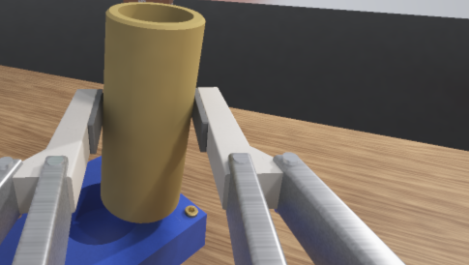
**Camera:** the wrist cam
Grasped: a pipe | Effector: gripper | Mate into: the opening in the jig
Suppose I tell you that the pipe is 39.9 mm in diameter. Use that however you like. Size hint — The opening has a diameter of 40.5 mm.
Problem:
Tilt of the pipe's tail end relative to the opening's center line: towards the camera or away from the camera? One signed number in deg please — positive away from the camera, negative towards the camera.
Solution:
-1

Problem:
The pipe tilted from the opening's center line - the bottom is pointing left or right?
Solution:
left

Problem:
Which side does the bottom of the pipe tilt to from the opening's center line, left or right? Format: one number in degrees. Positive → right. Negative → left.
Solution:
-5

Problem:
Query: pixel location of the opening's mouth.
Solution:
[101, 210]

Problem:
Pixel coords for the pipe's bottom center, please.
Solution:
[140, 191]

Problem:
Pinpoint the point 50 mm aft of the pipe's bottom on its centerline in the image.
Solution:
[147, 104]

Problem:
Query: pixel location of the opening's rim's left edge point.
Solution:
[60, 214]

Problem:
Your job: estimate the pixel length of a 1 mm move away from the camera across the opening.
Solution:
1.5

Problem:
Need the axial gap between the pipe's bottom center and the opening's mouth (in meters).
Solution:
0.0087 m

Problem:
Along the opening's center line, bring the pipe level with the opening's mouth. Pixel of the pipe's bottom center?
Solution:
[140, 204]
